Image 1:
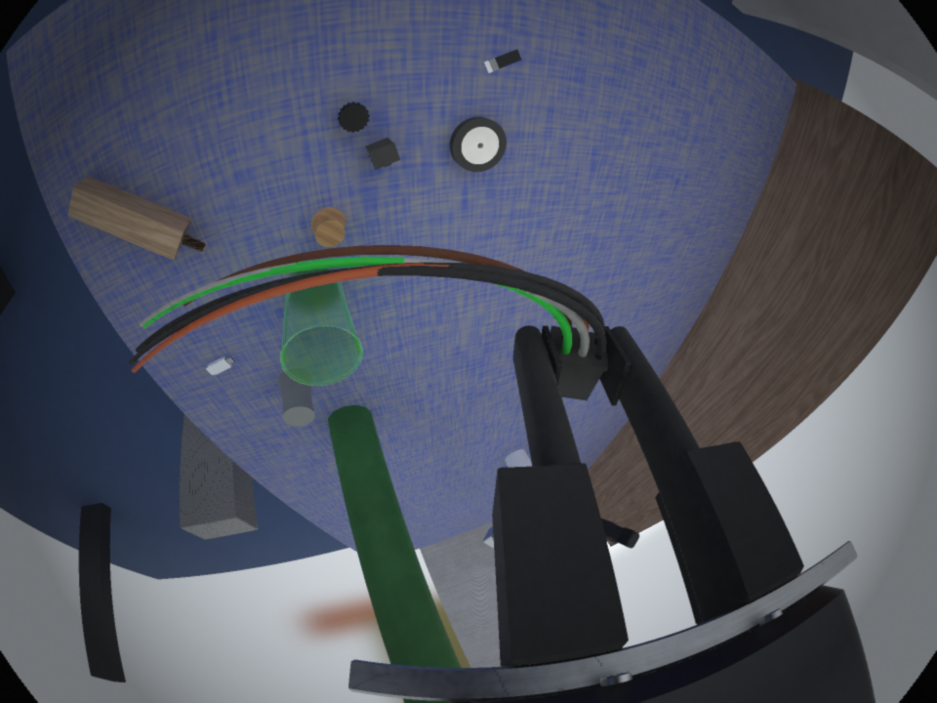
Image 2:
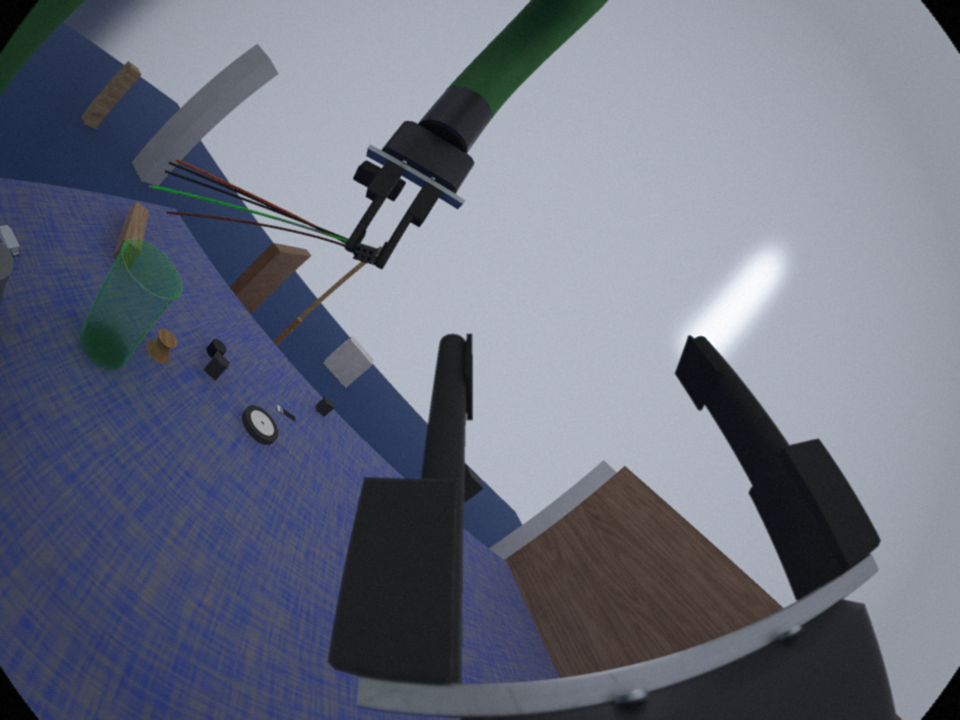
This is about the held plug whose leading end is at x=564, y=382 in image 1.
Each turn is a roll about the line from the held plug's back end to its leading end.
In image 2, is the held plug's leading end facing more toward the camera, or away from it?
Toward

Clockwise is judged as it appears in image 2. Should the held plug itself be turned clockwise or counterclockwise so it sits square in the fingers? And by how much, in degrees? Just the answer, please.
Clockwise, 11.5°
